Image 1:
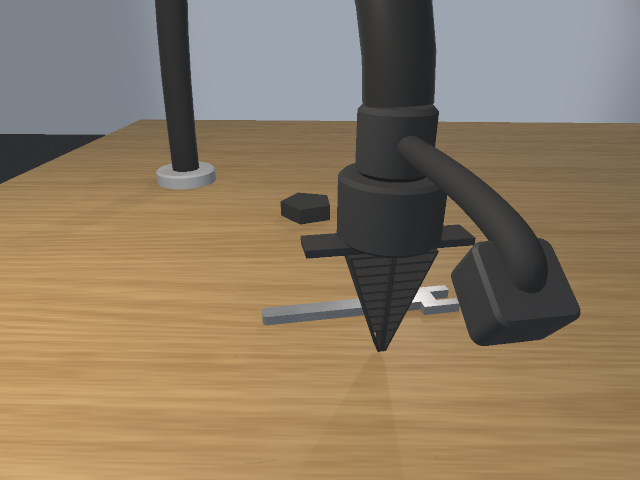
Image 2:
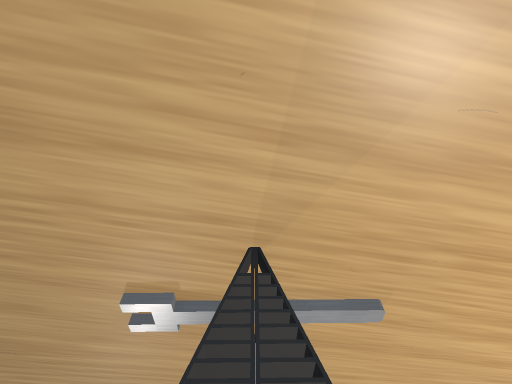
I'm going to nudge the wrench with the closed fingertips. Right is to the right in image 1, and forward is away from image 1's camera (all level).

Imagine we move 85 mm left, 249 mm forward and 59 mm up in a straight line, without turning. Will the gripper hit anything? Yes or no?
No
